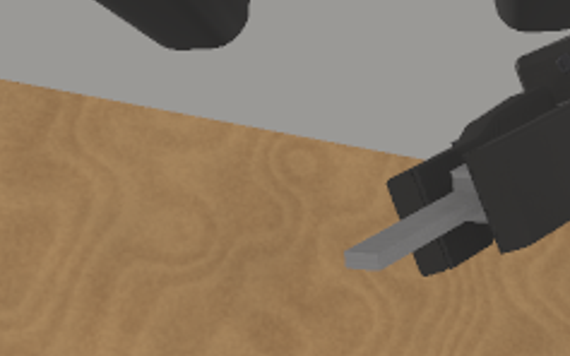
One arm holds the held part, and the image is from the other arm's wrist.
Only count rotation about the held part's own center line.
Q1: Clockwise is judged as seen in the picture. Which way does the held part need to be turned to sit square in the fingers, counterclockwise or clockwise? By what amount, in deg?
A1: counterclockwise, 18°
